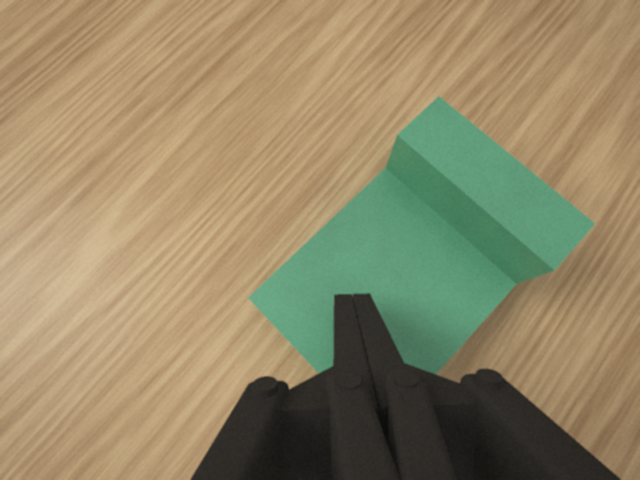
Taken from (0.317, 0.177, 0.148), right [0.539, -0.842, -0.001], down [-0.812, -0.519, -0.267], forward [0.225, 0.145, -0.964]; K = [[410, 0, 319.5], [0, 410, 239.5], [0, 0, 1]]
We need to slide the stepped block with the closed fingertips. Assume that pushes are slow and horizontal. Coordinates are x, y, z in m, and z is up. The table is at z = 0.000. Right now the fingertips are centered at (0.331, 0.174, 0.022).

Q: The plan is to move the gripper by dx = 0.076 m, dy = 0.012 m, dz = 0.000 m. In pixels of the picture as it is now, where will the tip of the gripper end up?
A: (435, 112)

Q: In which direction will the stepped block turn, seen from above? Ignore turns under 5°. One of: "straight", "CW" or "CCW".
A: CW

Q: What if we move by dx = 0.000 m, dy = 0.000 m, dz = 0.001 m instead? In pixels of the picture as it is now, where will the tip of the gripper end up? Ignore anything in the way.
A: (352, 319)

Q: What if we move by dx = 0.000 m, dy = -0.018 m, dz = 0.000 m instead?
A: (405, 352)

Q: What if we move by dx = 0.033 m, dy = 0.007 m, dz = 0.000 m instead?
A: (387, 220)

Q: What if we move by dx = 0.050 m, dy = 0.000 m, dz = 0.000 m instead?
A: (431, 189)

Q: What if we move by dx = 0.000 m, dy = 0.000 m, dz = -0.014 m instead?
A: (349, 322)
